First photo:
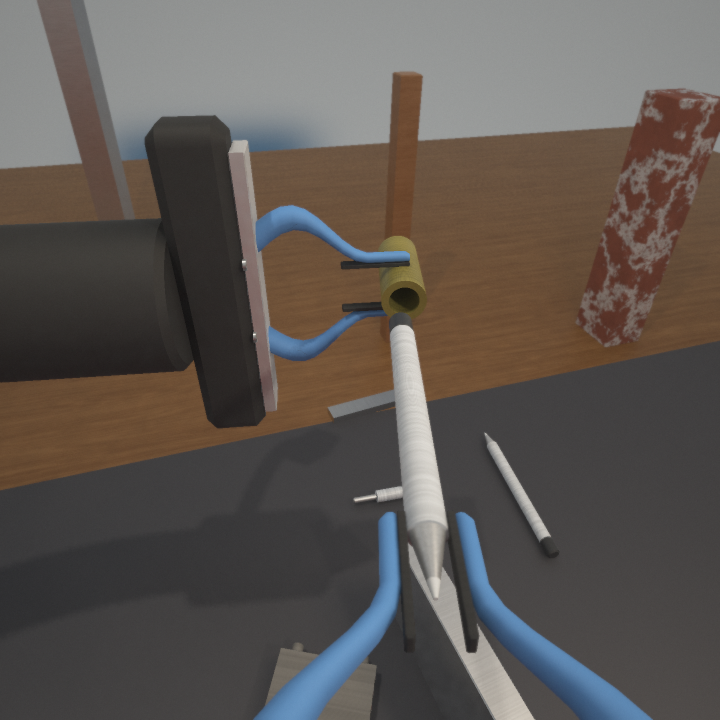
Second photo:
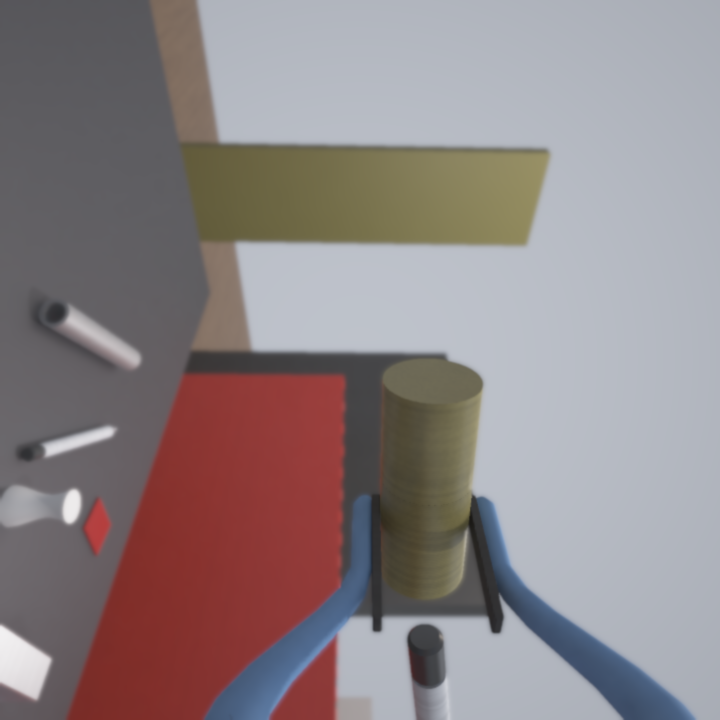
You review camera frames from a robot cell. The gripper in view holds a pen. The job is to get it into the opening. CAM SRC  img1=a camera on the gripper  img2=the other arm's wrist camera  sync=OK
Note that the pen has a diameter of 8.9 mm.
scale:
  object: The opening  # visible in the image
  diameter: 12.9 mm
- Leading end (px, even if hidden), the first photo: (400, 321)
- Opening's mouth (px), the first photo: (404, 301)
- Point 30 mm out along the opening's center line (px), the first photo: (410, 340)
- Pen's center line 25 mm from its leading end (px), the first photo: (404, 352)
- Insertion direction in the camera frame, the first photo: [-0.01, -0.58, 0.82]
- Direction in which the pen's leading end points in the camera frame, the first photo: [0.01, -0.48, 0.88]
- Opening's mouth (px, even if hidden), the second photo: (420, 565)
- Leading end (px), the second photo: (424, 636)
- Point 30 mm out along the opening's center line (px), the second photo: (414, 654)
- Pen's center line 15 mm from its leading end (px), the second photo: (429, 679)
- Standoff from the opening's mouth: 19.4 mm
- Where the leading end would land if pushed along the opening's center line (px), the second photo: (429, 575)
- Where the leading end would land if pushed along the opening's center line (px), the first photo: (397, 297)

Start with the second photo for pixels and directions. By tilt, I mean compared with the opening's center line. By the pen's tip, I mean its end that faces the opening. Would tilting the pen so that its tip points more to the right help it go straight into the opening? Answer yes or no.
yes

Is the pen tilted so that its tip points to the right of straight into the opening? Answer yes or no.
no

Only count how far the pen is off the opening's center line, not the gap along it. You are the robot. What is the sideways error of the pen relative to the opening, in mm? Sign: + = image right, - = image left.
+2.2 mm

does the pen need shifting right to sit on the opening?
no

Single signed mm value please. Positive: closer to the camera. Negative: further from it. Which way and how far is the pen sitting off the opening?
2.7

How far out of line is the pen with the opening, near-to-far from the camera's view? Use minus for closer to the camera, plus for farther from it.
-2.7 mm

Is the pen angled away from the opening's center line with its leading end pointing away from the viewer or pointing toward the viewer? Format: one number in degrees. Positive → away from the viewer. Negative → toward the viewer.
0

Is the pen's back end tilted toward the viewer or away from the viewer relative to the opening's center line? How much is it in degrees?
0°
